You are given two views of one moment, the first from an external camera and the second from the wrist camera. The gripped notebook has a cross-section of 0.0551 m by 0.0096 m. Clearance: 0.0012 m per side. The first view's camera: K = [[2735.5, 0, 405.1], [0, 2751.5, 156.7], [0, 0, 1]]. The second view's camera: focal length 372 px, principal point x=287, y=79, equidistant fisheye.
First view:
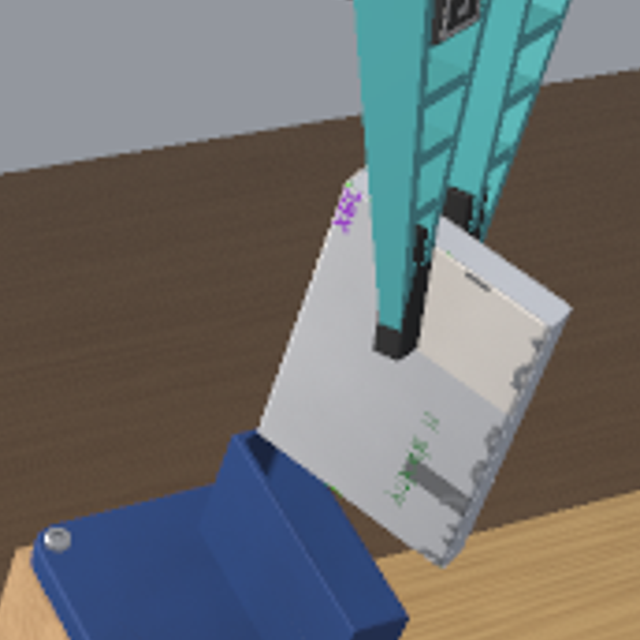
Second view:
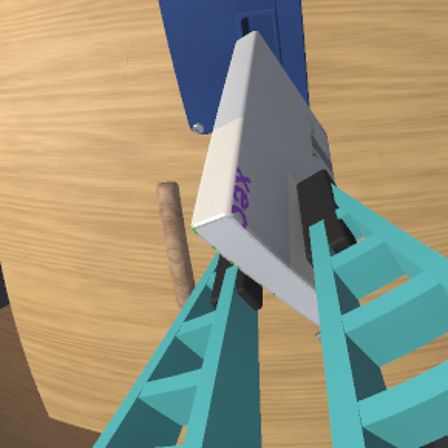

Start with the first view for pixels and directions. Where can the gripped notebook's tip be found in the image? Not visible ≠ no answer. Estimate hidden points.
x=359, y=489

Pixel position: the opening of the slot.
x=319, y=523

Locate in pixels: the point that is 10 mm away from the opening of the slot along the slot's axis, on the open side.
x=331, y=495

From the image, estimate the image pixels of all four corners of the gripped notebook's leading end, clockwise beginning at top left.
x=257, y=431, x=278, y=412, x=462, y=548, x=441, y=569

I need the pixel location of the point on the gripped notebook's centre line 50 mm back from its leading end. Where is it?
x=416, y=348

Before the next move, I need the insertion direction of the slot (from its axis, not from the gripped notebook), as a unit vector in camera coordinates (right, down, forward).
[-0.29, 0.71, 0.64]

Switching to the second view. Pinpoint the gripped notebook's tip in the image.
x=284, y=91

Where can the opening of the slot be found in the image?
x=264, y=82

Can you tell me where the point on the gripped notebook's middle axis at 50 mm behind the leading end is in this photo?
x=286, y=182

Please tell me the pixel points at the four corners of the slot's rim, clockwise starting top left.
x=240, y=17, x=271, y=14, x=286, y=136, x=259, y=139

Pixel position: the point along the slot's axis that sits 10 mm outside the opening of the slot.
x=264, y=94

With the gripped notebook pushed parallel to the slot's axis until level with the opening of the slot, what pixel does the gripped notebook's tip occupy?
x=283, y=80

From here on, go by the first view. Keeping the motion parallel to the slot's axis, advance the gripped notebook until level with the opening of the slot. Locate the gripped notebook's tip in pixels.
x=347, y=515

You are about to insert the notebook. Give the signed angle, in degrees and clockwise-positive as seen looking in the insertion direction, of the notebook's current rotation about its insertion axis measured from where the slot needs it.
-25°

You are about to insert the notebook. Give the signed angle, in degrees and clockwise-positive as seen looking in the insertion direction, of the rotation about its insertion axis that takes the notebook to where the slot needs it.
+25°

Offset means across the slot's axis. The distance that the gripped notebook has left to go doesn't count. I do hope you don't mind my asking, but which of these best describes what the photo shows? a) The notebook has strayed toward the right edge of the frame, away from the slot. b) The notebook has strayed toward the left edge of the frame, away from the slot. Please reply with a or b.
a

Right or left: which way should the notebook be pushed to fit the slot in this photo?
It should be pushed to the left.

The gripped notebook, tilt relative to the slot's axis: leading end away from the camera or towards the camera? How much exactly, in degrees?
away, 2 degrees

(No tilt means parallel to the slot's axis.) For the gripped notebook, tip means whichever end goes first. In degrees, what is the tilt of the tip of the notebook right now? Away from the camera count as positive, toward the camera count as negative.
+2°

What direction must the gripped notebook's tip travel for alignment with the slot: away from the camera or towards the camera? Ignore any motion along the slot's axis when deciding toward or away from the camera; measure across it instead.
towards

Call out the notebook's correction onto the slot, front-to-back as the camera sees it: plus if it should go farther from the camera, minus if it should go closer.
-6 mm
